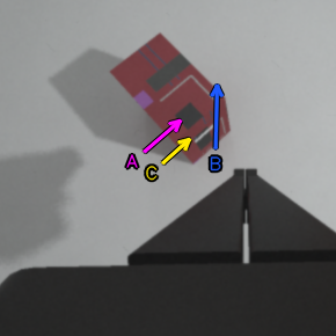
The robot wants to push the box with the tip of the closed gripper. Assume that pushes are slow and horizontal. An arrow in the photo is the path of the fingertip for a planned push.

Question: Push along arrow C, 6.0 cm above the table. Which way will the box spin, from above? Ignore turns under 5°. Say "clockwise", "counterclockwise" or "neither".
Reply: counterclockwise
